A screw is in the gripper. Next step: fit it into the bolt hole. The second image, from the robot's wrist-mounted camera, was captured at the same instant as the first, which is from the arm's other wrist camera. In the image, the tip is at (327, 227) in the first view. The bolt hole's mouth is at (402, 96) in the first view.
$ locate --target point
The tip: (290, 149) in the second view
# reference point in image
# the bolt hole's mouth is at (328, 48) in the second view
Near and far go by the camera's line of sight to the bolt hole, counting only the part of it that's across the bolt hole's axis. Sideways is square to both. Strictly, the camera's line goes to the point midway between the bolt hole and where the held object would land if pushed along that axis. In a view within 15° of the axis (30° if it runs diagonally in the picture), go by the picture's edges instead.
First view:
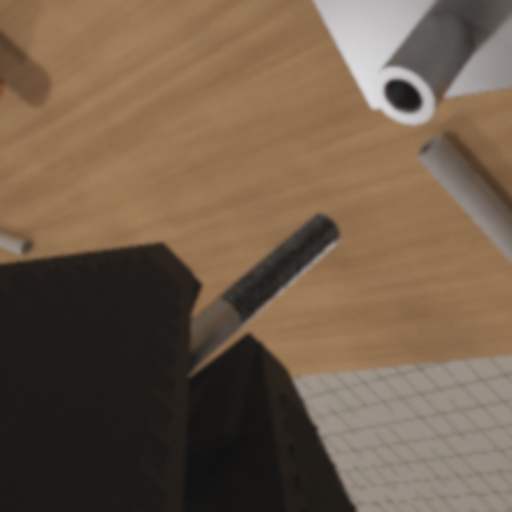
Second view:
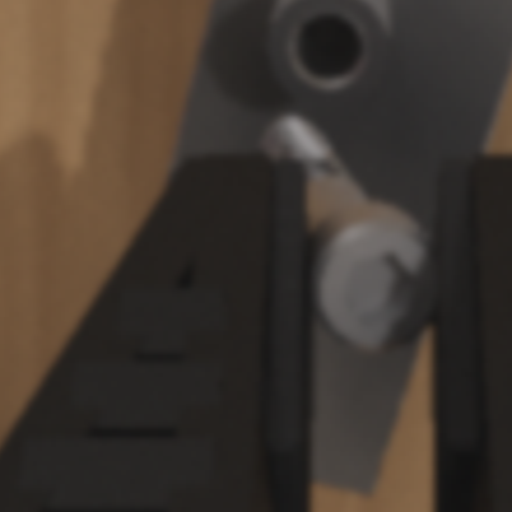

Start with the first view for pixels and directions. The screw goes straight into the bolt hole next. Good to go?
No. Tilt the screw's back end 11° to the right, pivoting on its tip. Move the screw 1.9 mm to the left. Then push it straight in.
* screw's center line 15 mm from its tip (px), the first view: (230, 311)
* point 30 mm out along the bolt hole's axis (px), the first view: (280, 261)
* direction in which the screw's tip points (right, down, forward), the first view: [0.60, -0.47, 0.64]
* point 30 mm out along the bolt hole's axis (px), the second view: (317, 179)
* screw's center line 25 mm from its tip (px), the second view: (361, 260)
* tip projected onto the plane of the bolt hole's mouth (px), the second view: (303, 54)
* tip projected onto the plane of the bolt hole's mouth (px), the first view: (413, 105)
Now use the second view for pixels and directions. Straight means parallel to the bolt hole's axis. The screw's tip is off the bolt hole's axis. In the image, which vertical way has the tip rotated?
Down
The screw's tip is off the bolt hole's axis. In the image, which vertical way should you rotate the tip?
Up
